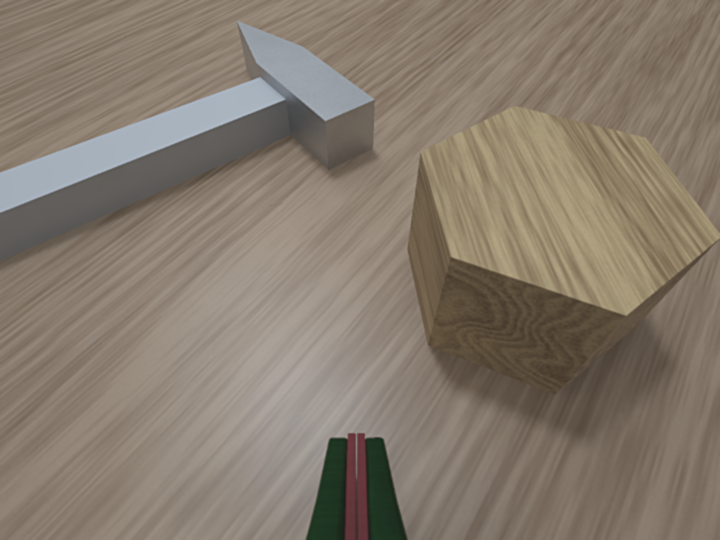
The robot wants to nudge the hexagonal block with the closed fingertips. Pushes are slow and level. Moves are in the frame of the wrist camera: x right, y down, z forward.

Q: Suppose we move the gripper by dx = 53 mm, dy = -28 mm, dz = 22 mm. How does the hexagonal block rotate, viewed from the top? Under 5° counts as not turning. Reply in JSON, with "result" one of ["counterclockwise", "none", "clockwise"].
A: {"result": "counterclockwise"}
